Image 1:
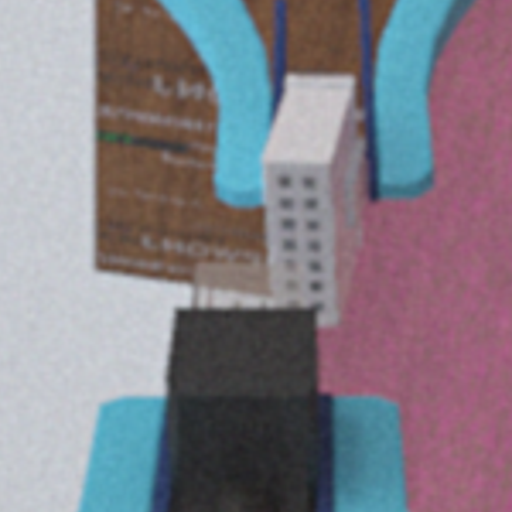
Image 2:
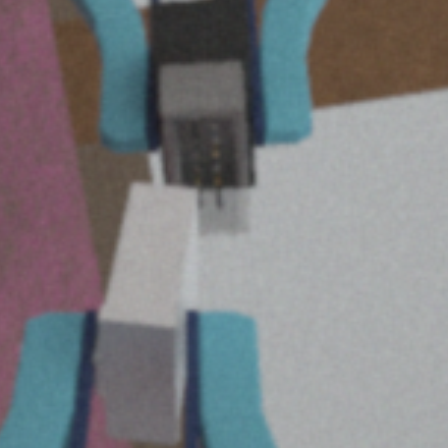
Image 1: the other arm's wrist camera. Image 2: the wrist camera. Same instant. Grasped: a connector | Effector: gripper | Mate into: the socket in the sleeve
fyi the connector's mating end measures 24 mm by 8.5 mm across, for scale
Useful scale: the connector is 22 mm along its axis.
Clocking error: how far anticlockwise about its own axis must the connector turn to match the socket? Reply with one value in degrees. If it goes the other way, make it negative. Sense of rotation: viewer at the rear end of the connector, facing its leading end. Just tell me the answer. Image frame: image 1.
3.4
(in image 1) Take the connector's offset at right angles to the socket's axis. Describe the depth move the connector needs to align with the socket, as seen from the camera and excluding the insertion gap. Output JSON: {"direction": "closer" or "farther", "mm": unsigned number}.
{"direction": "farther", "mm": 5.3}
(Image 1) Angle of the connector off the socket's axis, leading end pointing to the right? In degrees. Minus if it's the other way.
-8.5
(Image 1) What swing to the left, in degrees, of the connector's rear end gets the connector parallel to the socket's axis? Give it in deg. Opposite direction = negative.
8.5
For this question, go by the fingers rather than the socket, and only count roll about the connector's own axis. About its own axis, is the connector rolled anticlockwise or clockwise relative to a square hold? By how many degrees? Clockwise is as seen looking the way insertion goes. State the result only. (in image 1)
Clockwise, 0.1 degrees
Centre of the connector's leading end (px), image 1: (301, 245)
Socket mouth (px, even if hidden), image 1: (252, 360)
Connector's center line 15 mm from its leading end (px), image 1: (318, 185)
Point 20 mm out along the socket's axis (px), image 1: (257, 263)
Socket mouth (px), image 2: (207, 176)
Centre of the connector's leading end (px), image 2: (166, 243)
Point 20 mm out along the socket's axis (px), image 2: (210, 287)
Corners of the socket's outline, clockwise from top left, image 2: (171, 120), (234, 116), (240, 228), (182, 231)
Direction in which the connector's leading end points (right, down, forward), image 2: [0.11, -0.63, 0.76]
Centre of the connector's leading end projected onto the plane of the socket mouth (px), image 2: (166, 154)
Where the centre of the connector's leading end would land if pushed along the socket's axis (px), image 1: (301, 323)
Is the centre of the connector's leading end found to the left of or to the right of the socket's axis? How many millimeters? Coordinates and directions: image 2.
Left, 5.9 mm
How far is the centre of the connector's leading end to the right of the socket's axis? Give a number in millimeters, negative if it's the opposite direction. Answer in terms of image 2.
-5.9
